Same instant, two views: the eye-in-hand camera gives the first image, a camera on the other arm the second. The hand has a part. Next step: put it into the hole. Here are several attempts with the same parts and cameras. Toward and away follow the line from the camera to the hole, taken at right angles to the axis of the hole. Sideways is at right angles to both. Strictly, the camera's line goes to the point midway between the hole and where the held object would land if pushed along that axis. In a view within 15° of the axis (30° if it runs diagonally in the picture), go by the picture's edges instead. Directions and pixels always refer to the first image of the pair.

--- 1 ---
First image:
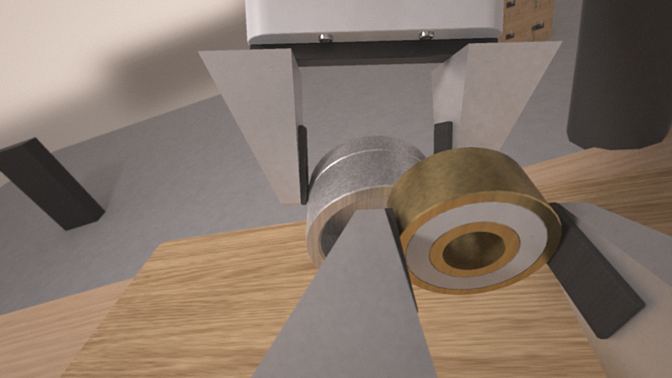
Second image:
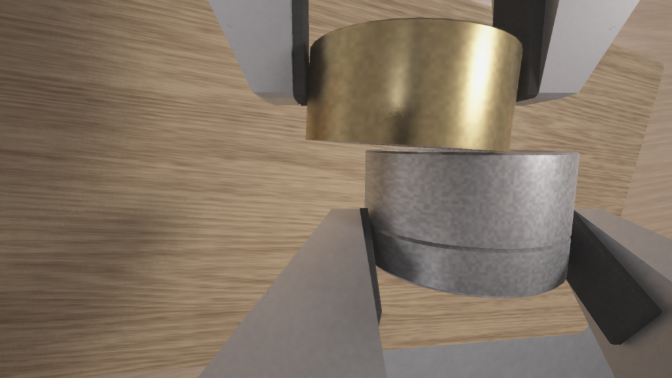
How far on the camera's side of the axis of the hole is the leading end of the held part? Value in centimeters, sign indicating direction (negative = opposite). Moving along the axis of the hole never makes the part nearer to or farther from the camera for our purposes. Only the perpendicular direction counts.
1.07
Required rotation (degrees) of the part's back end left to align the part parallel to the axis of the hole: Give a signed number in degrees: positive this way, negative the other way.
-3
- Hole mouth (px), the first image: x=380, y=243

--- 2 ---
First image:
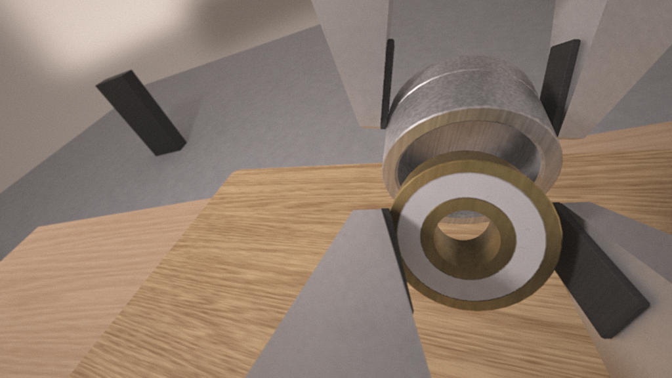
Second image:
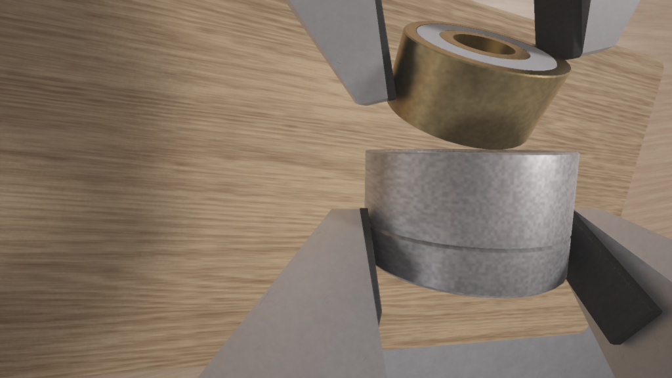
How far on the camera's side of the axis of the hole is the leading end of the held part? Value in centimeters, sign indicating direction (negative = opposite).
-0.51
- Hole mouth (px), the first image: x=464, y=176

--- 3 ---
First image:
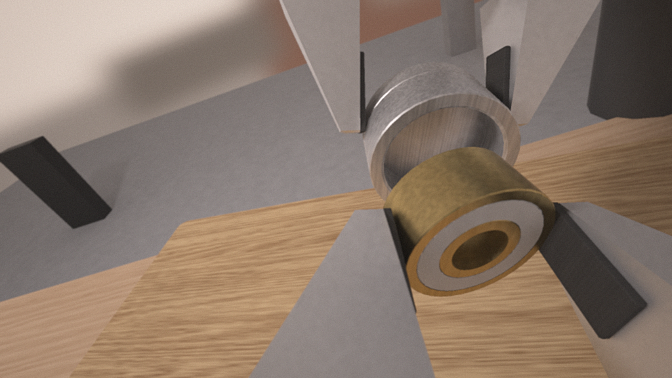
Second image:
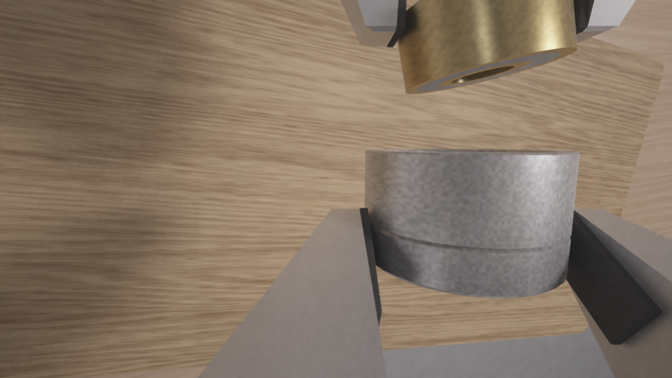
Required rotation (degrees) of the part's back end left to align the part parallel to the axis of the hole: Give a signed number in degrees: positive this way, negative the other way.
10
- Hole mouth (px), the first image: x=443, y=163

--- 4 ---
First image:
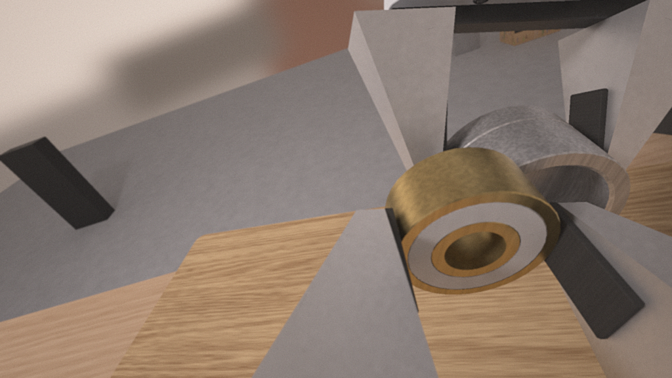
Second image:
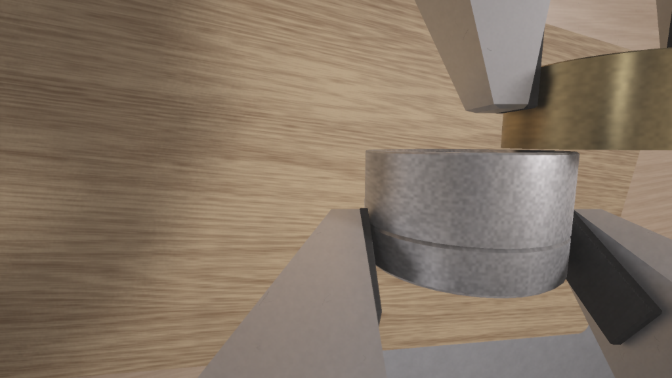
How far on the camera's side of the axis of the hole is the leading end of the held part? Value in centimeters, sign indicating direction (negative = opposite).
2.47
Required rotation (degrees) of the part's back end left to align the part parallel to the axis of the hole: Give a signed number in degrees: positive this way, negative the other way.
0
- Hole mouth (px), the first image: x=537, y=219

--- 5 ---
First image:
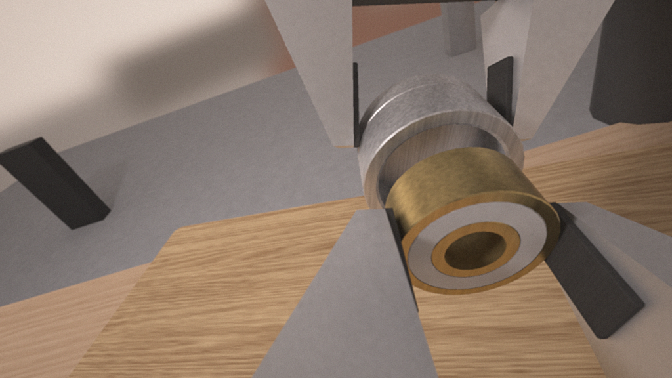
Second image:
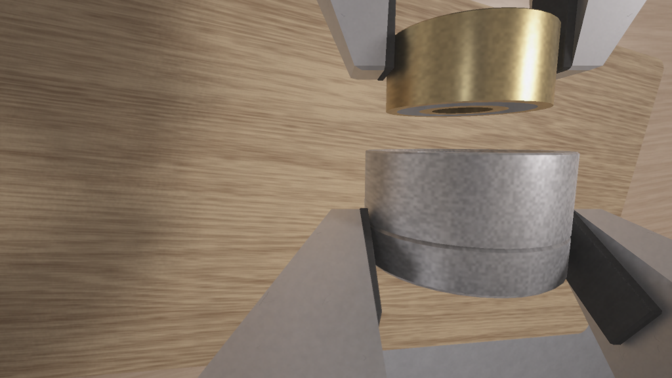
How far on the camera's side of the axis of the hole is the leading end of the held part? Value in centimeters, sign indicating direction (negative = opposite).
0.00
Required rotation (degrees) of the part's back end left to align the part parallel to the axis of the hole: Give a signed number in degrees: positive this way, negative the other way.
0
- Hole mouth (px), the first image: x=441, y=182
